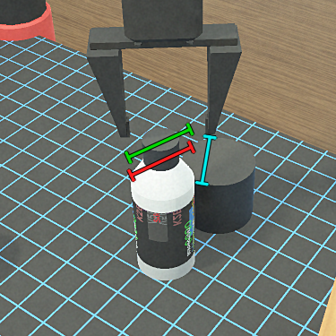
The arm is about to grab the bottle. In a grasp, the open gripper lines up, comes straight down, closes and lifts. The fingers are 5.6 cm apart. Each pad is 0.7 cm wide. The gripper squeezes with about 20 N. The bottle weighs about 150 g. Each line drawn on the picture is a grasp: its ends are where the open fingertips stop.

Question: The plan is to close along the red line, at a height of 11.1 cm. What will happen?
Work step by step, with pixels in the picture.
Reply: Open fingertips: (131, 175) and (191, 147)
Way in: clear.
The fingers overlap it by 2.1 cm from their tips.
Width at the pads: 2.7 cm
Once gripped, the pads press on it head-on.
Weight: about 150 g
Center of mass: (164, 211), 0.0 cm horizontally from the middle of where it's gripped
The pads can hold that.
Answer: It's held firmly, and lifts cleanly.
